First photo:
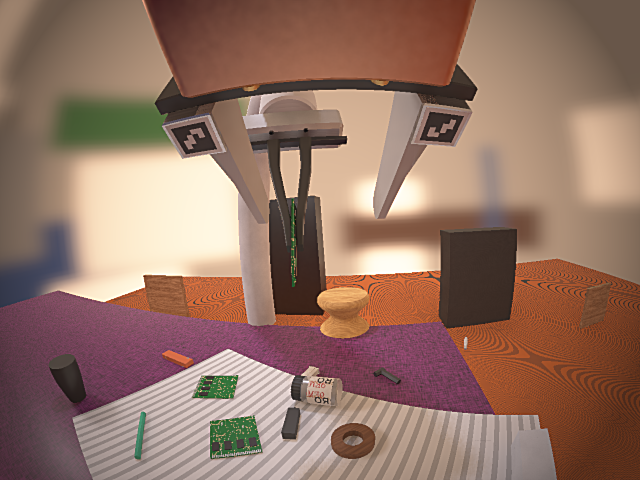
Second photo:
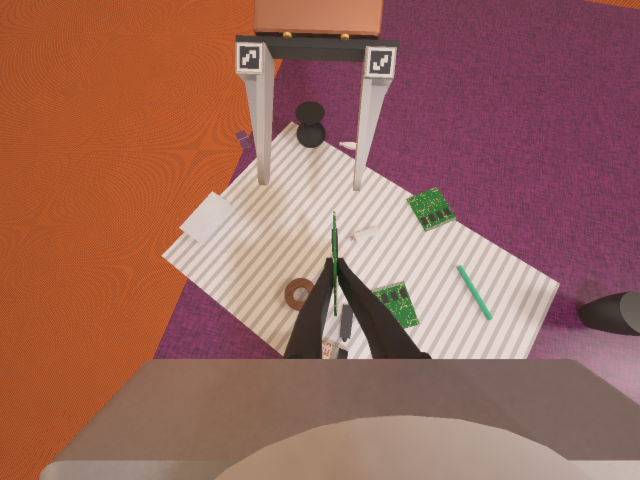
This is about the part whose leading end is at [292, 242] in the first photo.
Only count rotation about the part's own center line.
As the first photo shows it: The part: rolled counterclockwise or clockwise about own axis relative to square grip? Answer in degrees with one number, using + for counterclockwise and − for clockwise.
-4

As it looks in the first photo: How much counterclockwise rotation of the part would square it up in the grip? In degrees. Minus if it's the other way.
4
